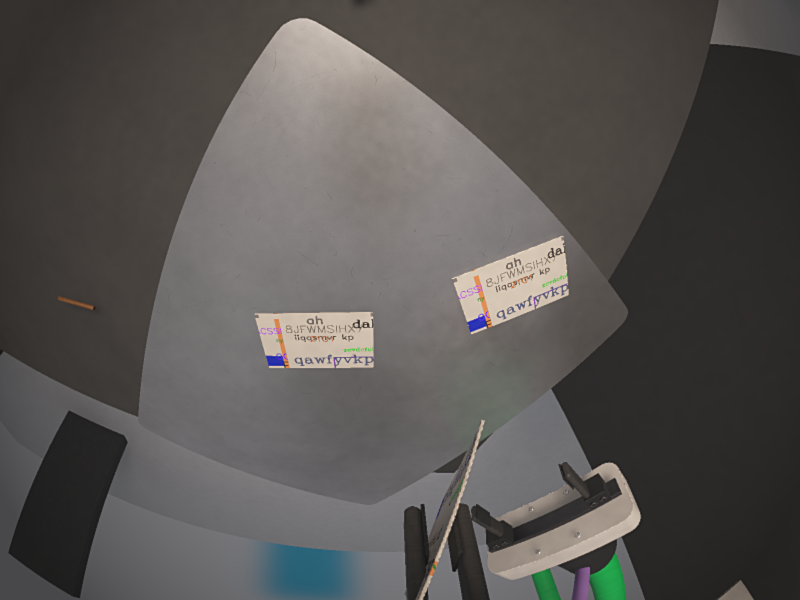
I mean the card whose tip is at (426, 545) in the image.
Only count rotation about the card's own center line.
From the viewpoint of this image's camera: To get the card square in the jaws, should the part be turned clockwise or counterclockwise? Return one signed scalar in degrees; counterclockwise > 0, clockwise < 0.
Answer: 23

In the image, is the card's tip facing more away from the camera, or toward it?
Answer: away

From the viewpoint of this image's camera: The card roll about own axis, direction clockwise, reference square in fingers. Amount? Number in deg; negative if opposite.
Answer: 23
